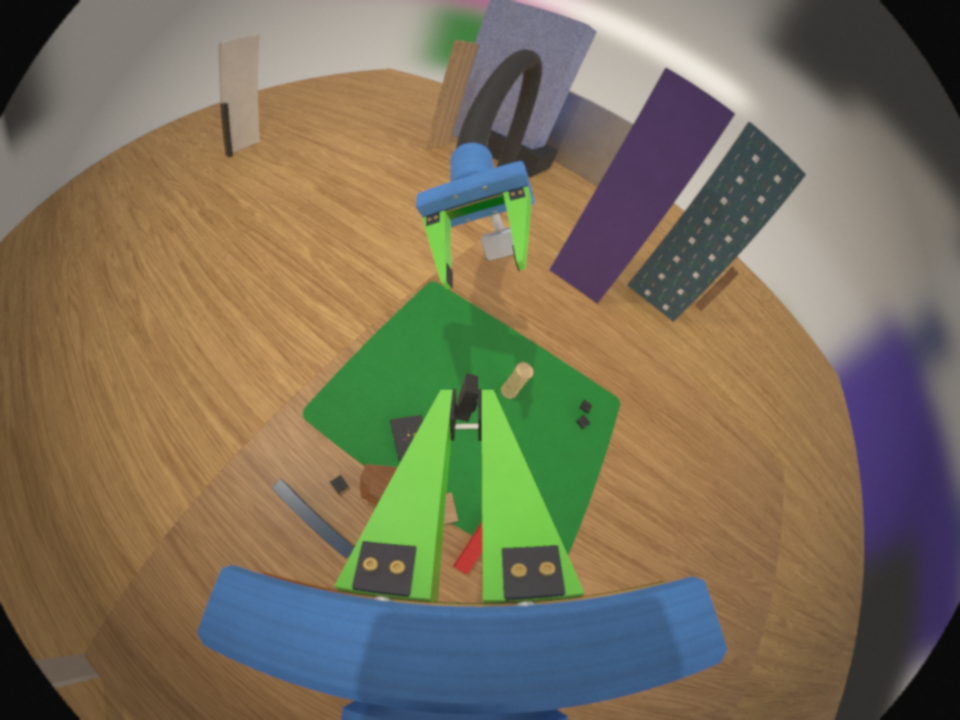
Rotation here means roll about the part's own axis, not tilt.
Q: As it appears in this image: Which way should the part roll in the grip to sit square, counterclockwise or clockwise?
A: counterclockwise
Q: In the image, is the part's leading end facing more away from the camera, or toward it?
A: away
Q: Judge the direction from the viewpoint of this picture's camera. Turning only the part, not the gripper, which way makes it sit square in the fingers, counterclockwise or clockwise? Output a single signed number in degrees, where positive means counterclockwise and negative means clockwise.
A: 18
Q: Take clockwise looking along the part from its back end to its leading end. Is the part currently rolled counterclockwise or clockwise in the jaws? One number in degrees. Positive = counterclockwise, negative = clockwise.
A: -18
